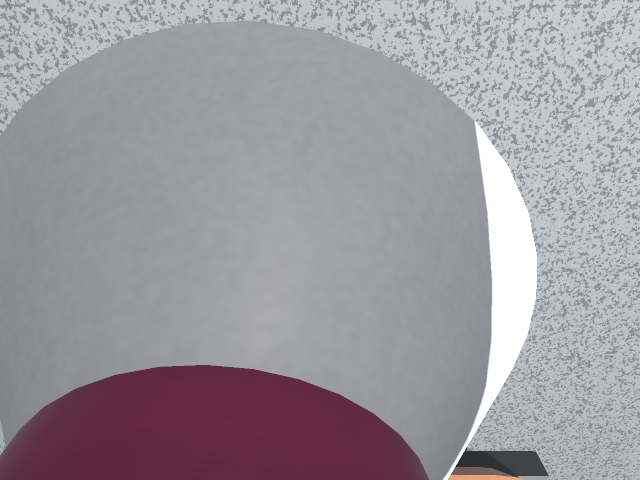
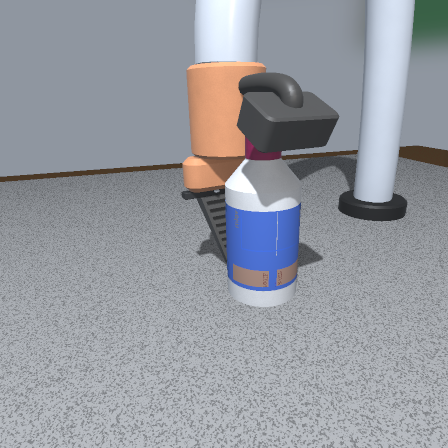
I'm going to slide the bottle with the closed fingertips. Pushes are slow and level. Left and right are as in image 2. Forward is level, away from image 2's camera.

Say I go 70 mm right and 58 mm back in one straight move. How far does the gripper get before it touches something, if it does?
About 3 mm
